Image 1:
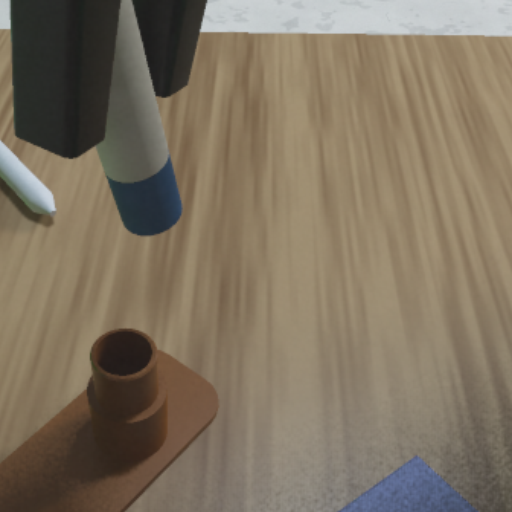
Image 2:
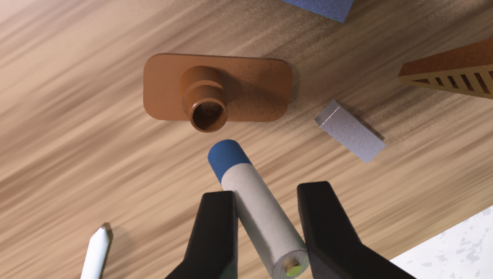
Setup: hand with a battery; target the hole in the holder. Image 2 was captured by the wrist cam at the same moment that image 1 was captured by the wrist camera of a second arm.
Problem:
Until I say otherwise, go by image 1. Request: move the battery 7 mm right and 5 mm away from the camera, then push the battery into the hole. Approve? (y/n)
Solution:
No. That move goes the wrong way. Tilt the battery's tail end 11° right and 5° away from the camera, pivoting on its tip. Shift the battery 7 mm left and 5 mm away from the camera. Then slide it straight in.
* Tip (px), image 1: (152, 214)
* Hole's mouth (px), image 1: (123, 352)
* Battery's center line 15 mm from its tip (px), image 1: (131, 145)
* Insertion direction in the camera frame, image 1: [0.05, 0.66, 0.75]
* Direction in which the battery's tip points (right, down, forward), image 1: [0.24, 0.57, 0.78]
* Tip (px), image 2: (224, 153)
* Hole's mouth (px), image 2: (208, 116)
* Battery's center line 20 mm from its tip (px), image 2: (250, 196)
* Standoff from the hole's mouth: 43 mm
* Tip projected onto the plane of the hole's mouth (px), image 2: (206, 95)
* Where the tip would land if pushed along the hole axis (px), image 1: (157, 369)
